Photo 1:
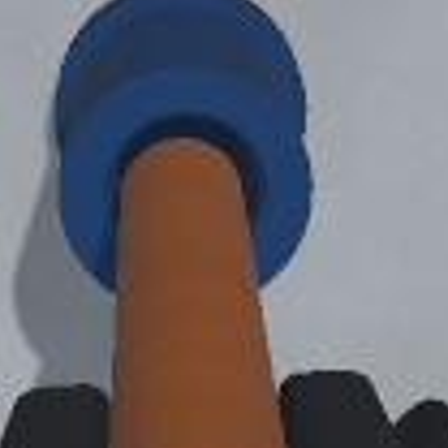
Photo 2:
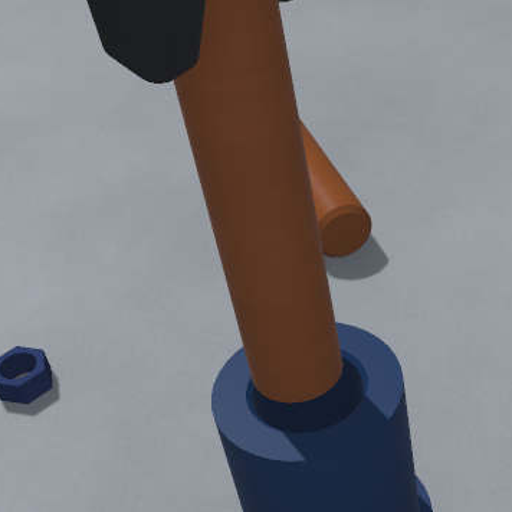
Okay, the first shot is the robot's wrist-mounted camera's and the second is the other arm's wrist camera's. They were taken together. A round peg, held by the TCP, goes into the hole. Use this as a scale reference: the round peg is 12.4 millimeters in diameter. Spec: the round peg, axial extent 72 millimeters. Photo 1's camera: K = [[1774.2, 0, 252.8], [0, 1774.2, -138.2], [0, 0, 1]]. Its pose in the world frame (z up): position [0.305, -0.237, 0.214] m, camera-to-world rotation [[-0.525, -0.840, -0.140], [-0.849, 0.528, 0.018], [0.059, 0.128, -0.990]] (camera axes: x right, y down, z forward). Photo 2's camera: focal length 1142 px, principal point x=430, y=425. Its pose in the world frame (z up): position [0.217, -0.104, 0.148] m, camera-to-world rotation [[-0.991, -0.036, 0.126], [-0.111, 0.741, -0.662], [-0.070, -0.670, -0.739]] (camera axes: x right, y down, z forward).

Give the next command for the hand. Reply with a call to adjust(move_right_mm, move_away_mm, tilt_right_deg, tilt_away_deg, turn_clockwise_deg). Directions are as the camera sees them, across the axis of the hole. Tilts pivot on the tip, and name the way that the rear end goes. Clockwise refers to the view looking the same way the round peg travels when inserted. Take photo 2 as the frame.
adjust(0.8, -0.1, 0, 0, 0)
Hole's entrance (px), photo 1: x=186, y=191
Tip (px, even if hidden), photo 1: x=181, y=193
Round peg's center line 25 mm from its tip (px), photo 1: x=186, y=282
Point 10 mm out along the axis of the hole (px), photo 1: x=188, y=223
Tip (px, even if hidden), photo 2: x=298, y=375
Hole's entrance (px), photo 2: x=307, y=387
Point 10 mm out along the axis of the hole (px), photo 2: x=295, y=334
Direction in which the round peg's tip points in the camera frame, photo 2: [0.07, 0.67, 0.74]
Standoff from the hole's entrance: 2.4 mm
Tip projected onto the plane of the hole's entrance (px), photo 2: x=301, y=387
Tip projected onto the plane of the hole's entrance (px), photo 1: x=180, y=186

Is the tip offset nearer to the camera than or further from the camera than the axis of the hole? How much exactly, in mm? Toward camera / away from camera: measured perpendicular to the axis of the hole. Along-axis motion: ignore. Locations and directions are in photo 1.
0.6 mm nearer
